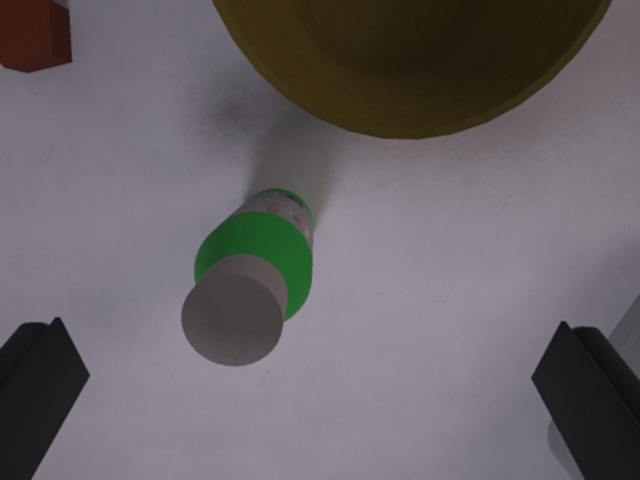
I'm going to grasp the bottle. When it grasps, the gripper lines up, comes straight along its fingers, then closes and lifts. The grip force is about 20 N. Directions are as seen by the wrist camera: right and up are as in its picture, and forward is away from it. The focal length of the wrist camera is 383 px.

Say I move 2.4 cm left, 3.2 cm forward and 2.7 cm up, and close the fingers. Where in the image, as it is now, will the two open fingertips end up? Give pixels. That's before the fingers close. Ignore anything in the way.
[67, 231] and [410, 235]

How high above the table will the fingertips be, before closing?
10.2 cm

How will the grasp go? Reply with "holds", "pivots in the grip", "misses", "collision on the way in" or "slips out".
holds
